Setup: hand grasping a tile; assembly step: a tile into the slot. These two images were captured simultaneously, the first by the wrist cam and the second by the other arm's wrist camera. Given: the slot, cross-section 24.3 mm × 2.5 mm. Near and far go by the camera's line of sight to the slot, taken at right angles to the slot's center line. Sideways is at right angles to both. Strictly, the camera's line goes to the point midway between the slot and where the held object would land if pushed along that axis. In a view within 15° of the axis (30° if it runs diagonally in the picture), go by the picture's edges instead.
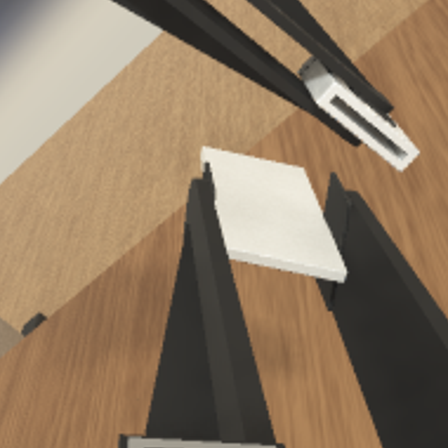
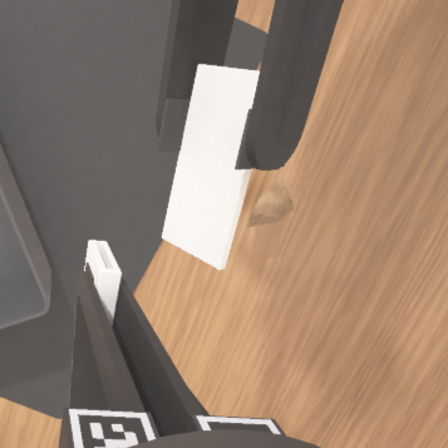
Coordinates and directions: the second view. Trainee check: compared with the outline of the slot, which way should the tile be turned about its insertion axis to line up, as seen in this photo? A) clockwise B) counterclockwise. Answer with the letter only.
A
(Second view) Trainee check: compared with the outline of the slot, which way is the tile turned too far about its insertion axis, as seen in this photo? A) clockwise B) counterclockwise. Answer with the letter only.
B
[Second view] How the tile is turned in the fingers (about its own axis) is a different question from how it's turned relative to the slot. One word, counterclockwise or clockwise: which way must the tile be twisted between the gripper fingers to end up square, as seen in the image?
counterclockwise
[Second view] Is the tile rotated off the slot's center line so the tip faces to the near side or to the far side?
far side
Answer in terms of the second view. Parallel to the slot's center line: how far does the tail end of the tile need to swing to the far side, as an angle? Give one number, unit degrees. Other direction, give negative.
2
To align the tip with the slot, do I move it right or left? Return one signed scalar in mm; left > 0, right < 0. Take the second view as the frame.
27.0
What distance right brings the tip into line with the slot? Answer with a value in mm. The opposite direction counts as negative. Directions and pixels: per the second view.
-27.0
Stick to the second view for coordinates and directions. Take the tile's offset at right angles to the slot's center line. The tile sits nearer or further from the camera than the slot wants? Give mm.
Nearer, 12.7 mm.
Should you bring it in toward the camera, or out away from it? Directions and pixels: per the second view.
Out away from it
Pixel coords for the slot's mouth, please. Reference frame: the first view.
(369, 128)
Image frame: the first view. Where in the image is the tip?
(251, 161)
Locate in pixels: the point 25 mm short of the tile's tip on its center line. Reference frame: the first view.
(263, 202)
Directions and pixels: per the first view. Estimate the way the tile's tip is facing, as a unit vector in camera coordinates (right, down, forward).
[0.00, -0.29, 0.96]
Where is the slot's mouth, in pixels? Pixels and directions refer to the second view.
(103, 254)
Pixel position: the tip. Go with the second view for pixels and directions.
(191, 252)
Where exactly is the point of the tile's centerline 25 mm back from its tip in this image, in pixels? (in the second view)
(210, 172)
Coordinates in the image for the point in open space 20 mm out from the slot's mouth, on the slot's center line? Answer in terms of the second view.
(112, 199)
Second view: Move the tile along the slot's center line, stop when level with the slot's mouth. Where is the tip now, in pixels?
(183, 284)
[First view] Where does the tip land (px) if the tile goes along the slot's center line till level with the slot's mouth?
(246, 144)
